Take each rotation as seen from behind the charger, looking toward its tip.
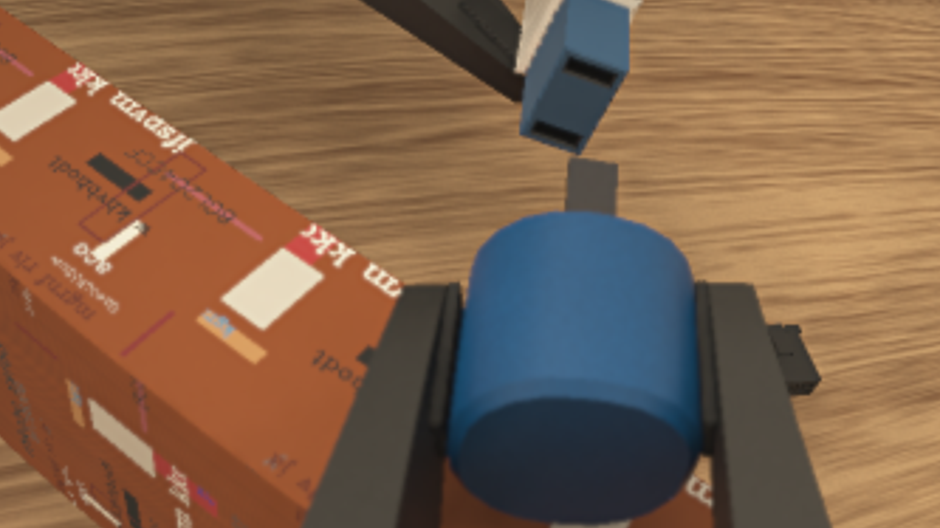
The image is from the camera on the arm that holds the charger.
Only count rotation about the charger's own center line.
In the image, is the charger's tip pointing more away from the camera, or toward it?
away
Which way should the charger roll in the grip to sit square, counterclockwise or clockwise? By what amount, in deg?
counterclockwise, 12 deg
